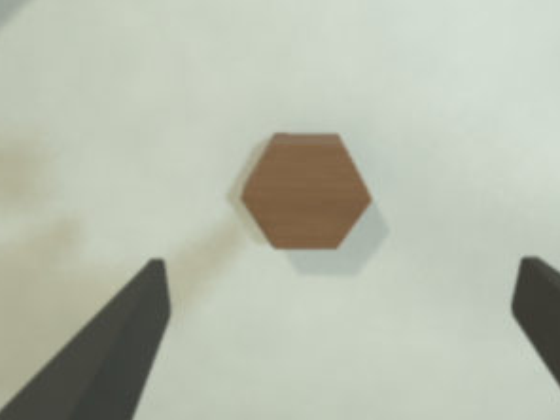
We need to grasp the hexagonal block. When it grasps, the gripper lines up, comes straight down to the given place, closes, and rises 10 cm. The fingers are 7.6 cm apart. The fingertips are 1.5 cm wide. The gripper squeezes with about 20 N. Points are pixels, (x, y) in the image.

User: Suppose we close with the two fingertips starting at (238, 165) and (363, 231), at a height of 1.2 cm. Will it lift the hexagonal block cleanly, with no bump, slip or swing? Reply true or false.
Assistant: true
